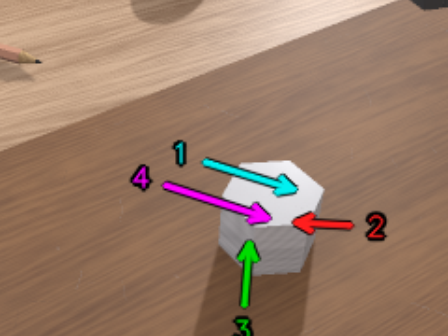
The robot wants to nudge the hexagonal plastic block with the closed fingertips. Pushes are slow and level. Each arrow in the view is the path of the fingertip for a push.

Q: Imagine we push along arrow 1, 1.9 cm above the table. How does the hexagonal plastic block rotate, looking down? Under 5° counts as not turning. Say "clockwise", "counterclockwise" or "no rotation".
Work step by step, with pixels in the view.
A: The push goes from (205, 162) to (293, 189).
In the view, it goes mostly right.
The center of mass is at (270, 217).
The push's line passes above the center of mass.
Pushing right, above the center of mass, turns it clockwise.
Answer: clockwise
